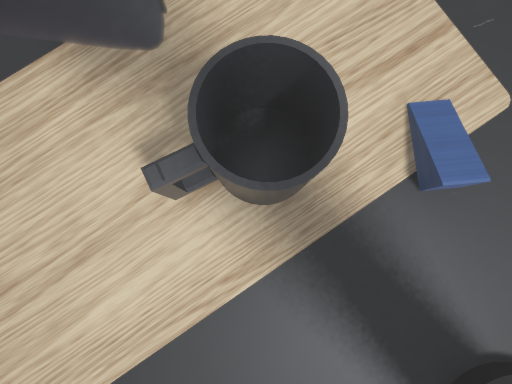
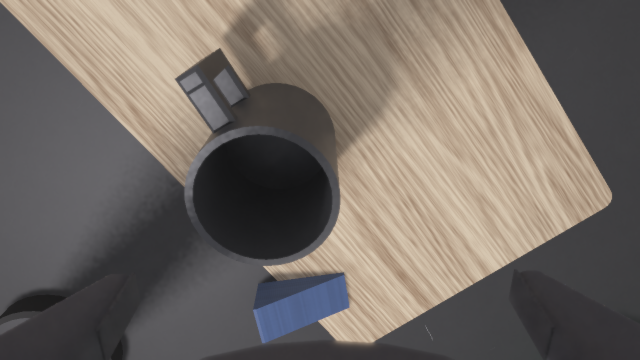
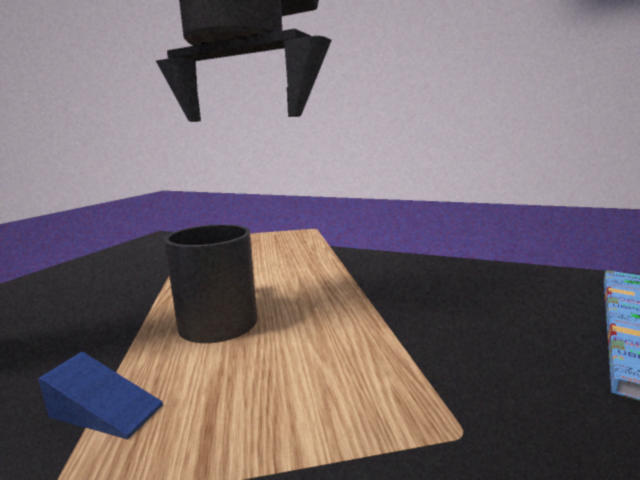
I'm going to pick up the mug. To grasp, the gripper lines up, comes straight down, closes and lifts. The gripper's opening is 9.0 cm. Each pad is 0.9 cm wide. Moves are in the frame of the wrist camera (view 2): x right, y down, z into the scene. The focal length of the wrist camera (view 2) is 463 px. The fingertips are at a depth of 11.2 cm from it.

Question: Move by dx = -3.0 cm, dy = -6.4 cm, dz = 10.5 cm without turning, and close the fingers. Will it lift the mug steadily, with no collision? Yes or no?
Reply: Yes

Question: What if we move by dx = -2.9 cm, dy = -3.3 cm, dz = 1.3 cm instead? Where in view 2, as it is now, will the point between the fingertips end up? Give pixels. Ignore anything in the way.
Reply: [217, 150]

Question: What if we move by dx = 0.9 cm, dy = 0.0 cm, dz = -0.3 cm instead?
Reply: [362, 288]
